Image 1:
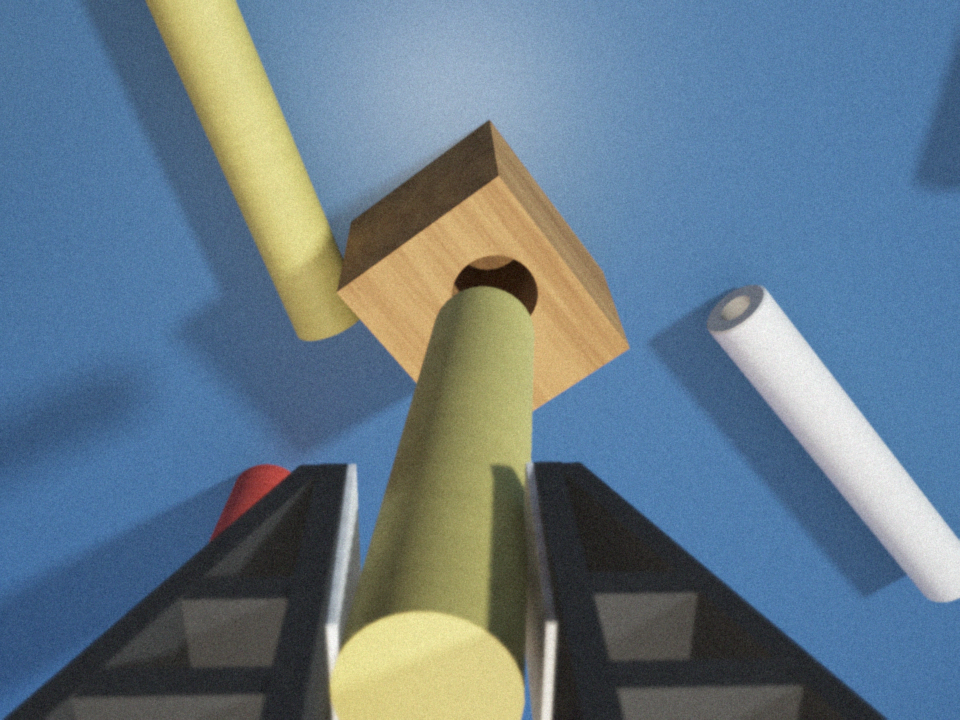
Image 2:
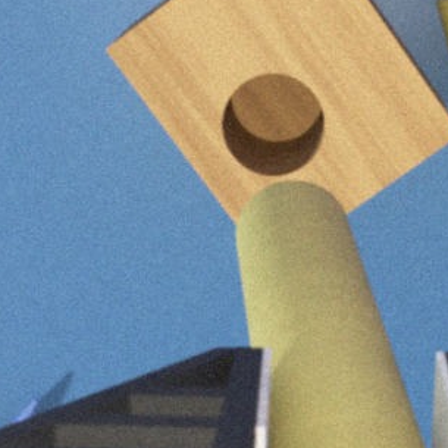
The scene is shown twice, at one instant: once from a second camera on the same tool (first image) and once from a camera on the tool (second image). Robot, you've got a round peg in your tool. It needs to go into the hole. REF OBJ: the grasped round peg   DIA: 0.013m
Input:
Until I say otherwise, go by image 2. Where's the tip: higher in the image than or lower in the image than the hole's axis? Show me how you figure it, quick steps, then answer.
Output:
Tip at [292, 234], hole at [273, 125]
Gap along the axis ≈ 29.6 mm
Pushed straight in, it lands at [294, 183]
Its miss has a component of 58.0 px toward the bottom of the picture
Scale that way ≈ 7.56 px/mm
Offset = 58.0 / 7.56 = 7.7 mm
=> Lower
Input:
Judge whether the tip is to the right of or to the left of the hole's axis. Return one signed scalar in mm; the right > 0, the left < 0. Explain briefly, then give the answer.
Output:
Tip at [292, 234], hole at [273, 125]
Gap along the axis ≈ 29.6 mm
Pushed straight in, it lands at [294, 183]
Its miss has a component of 21.6 px to the right
Scale that way ≈ 7.63 px/mm
Offset = 21.6 / 7.63 = 2.8 mm
=> +2.8
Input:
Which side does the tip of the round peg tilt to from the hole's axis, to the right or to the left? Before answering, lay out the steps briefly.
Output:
Tip at [292, 234]
50 mm back along its center line: [339, 430]
If it were straight, that would be at [287, 369]
The difference has a component of 52.9 px to the right
At about 11.79 px/mm, that's 52.9 / 11.79 = 4.5 mm
Its rear end leans asin(4.5 / 50) = 5° that way, so its tip points to the left
=> Left
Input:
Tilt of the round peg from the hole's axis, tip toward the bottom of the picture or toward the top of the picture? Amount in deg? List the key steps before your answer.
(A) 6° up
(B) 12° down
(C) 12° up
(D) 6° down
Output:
Tip at [292, 234]
50 mm back along its center line: [339, 430]
If it were straight, that would be at [287, 369]
The difference has a component of 62.1 px toward the bottom of the picture
At about 11.14 px/mm, that's 62.1 / 11.14 = 5.6 mm
Its rear end leans asin(5.6 / 50) = 6° that way, so its tip points toward the top of the picture
=> A
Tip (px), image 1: [483, 335]
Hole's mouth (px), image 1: [494, 295]
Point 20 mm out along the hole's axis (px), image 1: [501, 353]
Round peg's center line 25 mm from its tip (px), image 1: [471, 413]
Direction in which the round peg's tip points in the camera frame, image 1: [0.06, -0.36, 0.93]
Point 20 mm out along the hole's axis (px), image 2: [269, 152]
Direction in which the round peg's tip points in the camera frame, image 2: [-0.07, -0.40, 0.91]
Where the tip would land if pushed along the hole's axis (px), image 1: [476, 249]
